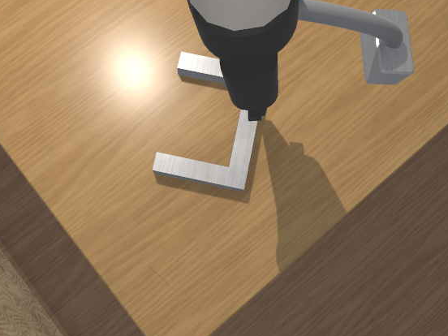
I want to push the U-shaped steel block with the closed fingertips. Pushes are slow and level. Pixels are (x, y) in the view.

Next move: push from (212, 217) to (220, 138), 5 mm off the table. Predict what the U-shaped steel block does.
It slides along with almost no turn.
